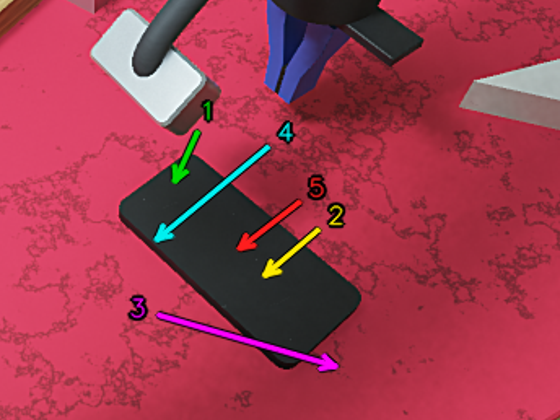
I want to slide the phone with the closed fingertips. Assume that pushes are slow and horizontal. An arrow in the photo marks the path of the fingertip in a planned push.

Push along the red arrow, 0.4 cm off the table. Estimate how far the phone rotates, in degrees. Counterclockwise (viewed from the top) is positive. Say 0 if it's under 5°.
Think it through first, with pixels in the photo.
The push goes from [299, 202] to [239, 248].
In the photo, it goes mostly left.
The center of mass is at [234, 253].
The push's line passes through the center of mass.
Pushing left, through the center of mass, slides it with almost no turn.
Answer: 0
